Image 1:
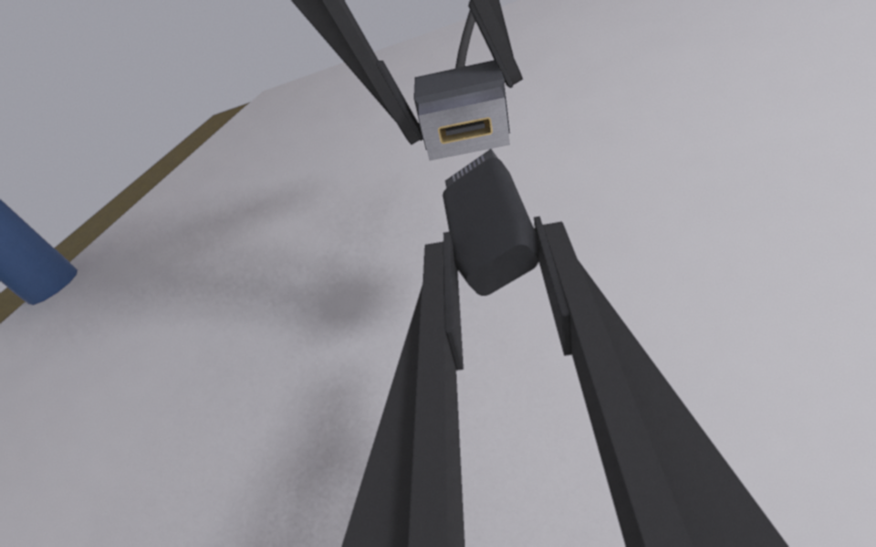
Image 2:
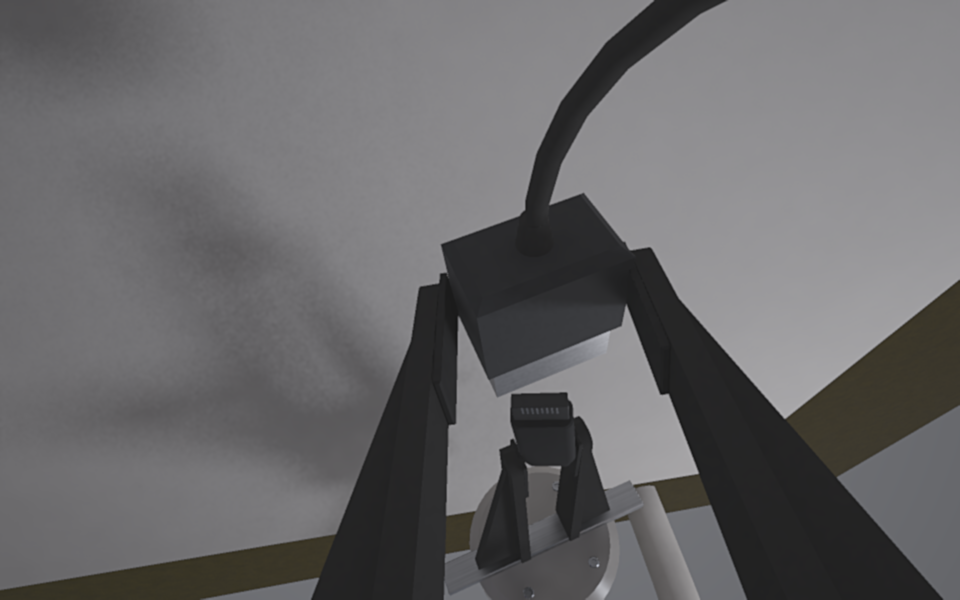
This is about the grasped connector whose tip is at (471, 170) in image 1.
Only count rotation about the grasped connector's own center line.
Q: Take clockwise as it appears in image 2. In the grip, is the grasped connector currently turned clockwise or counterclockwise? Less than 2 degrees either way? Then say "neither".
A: clockwise
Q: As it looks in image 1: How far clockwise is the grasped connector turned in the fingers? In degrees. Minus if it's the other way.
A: -25
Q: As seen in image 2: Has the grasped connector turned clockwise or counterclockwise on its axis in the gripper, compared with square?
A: clockwise
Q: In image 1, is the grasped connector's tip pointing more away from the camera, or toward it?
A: away
